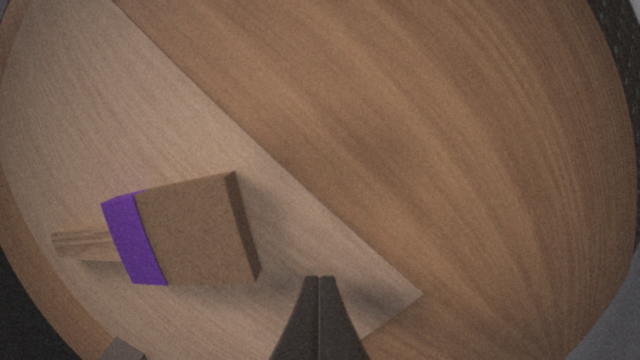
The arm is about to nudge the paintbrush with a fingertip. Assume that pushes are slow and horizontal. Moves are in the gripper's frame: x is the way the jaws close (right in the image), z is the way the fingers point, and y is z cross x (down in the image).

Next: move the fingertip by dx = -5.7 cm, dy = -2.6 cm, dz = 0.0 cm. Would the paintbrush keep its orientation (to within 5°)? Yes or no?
No
